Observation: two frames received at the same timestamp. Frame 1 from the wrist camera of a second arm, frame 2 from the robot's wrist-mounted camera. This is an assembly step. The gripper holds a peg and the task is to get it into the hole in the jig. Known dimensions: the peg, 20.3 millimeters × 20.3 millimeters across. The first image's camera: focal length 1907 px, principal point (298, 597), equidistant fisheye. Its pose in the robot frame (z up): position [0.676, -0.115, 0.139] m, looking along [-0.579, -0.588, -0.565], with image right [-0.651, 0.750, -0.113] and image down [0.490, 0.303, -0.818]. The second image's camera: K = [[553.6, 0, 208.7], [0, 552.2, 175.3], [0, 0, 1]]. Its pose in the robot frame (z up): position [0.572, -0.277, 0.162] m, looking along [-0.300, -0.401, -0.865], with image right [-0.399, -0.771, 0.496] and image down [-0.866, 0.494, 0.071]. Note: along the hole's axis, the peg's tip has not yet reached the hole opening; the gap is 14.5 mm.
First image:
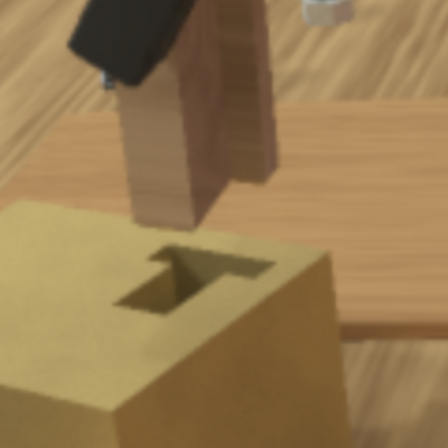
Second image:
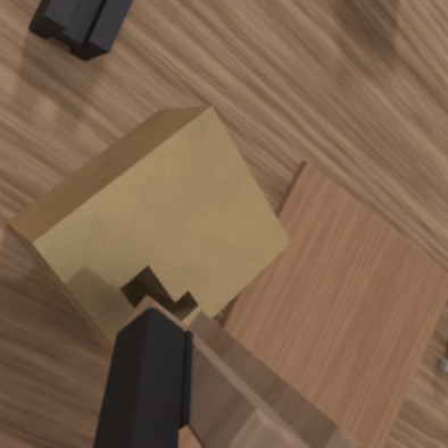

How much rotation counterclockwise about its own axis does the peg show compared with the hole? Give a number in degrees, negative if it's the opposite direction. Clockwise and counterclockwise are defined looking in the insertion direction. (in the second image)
14

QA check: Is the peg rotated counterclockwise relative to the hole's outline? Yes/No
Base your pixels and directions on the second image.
Yes

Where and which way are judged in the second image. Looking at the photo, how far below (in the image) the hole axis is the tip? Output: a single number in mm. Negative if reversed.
2

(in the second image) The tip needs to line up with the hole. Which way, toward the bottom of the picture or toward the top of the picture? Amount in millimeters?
2 mm up

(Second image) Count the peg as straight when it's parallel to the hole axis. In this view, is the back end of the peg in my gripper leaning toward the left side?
Yes

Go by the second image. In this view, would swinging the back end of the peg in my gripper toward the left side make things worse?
Yes
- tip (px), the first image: (191, 198)
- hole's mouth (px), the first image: (181, 280)
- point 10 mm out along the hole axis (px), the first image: (171, 220)
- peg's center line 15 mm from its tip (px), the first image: (181, 108)
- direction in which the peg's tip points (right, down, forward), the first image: [0.06, 0.74, 0.67]
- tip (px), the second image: (162, 330)
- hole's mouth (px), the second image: (153, 303)
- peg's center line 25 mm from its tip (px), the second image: (194, 367)
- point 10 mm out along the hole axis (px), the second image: (169, 313)
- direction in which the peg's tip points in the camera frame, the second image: [-0.36, -0.07, 0.93]
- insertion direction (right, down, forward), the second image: [-0.50, -0.07, 0.87]
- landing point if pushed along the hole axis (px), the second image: (140, 314)
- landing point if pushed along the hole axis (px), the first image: (204, 286)
